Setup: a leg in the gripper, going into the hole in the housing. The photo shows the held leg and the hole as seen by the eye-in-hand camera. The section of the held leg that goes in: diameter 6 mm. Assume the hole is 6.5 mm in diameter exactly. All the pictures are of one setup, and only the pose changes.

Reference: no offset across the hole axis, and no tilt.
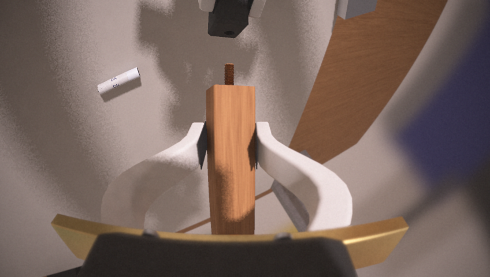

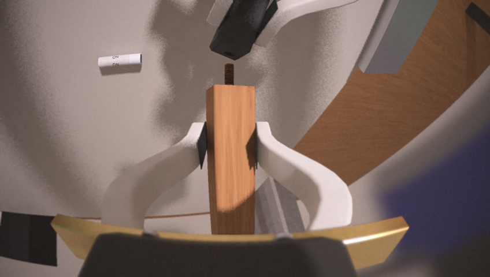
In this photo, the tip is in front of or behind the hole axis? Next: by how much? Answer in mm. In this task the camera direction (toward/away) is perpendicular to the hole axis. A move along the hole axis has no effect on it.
behind, 4 mm
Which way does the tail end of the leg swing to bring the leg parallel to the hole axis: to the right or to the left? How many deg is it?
left, 19.7°
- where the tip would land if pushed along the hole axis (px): (232, 57)

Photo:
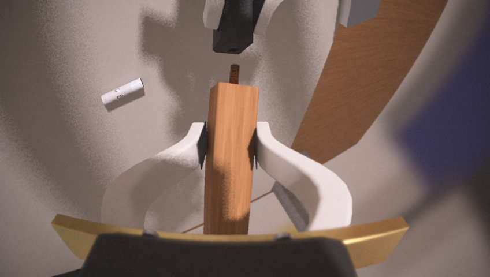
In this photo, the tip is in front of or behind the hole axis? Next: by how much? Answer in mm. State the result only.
in front, 1 mm
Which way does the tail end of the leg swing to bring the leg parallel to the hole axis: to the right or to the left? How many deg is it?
right, 4.4°
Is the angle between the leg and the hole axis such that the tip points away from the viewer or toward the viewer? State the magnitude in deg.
away, 3.3°
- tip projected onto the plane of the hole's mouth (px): (235, 49)

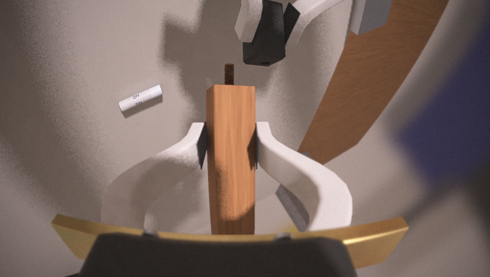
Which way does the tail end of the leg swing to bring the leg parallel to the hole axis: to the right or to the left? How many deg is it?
0.0°
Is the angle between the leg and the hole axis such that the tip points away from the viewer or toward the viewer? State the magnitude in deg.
0.0°
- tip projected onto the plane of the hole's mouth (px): (229, 59)

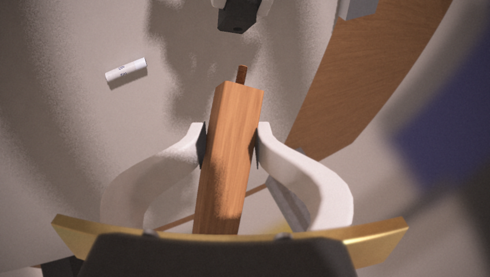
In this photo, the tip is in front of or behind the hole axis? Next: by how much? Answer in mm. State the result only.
in front, 6 mm
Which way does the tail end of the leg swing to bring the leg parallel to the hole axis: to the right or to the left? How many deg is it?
right, 8.6°
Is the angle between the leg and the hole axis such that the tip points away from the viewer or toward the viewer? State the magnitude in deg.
away, 6.5°
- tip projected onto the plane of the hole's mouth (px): (244, 26)

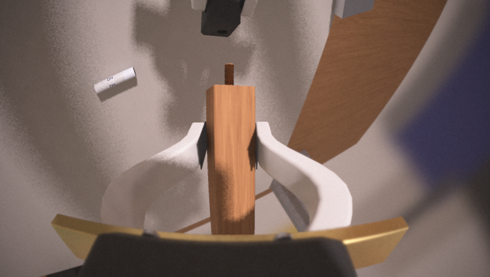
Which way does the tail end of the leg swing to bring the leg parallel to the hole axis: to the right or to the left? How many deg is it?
0.0°
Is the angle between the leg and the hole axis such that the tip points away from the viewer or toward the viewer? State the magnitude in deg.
0.0°
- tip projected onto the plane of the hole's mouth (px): (229, 31)

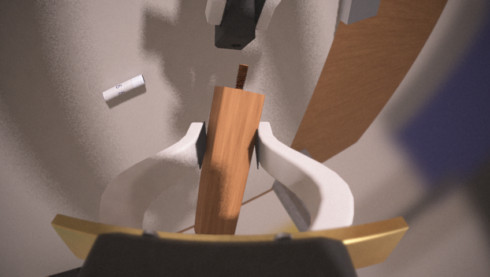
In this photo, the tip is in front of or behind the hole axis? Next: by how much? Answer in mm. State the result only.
in front, 9 mm
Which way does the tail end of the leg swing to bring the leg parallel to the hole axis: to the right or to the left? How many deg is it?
right, 11.5°
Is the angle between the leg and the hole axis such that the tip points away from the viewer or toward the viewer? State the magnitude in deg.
toward, 6.5°
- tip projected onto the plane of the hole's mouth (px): (243, 40)

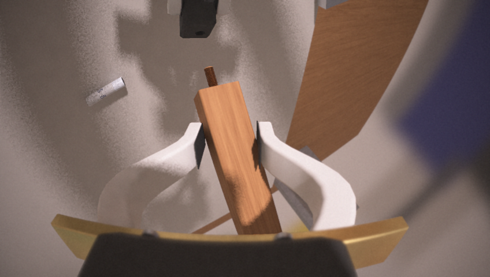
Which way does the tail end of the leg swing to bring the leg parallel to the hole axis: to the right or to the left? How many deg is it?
left, 10.9°
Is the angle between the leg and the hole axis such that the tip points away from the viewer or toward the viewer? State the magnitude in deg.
away, 2.6°
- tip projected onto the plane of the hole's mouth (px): (205, 32)
